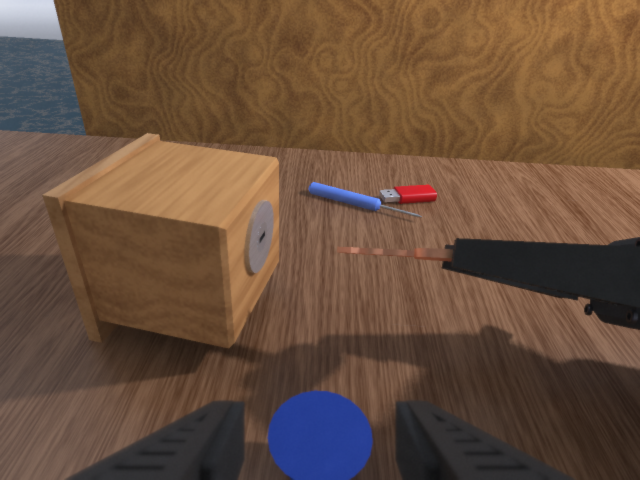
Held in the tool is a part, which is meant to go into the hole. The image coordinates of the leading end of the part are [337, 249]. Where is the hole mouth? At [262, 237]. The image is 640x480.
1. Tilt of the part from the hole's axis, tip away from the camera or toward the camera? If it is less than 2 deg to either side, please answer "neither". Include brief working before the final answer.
If it were straight, the part would be seen about 83° from end-on
It's seen about 79° from end-on
Its tail end leans 83 - 79 = 4° toward the camera, so its tip points away from the camera
=> away
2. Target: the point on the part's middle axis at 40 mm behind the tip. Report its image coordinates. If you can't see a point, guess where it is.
[433, 254]
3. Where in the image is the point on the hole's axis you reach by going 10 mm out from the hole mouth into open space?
[284, 240]
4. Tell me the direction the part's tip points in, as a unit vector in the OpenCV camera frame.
[-0.97, -0.05, 0.23]
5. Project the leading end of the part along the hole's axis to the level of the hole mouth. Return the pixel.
[263, 236]
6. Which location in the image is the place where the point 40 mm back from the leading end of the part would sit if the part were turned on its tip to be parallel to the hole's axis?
[431, 265]
